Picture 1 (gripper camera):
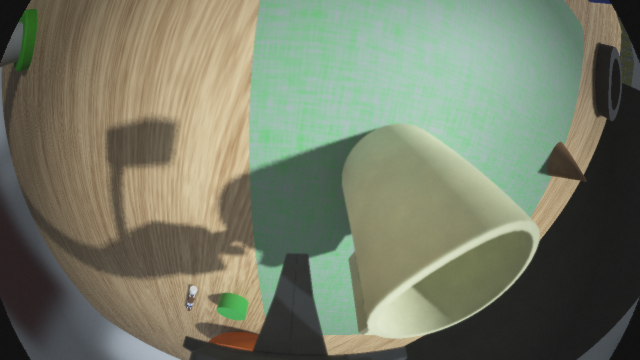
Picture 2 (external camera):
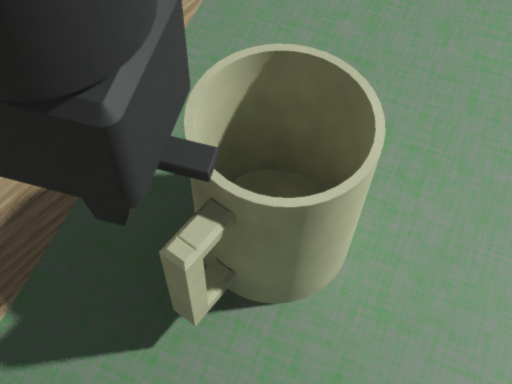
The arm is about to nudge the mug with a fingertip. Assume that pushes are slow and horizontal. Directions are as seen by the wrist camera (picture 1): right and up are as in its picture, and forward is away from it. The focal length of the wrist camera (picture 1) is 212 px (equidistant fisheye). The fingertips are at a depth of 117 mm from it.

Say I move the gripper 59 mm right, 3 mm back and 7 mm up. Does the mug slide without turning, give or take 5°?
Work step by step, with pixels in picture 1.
The push goes from [297, 255] to [399, 243].
In picture 1, it goes mostly right.
The center of mass is at [411, 222].
The push's line passes below the center of mass.
Pushing right, below the center of mass, turns it counterclockwise.
Answer: No.

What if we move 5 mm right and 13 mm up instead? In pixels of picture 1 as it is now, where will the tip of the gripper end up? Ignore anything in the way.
[306, 234]

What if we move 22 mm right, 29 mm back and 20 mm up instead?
[341, 235]

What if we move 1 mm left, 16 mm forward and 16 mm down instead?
[299, 268]

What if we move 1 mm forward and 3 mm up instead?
[297, 251]
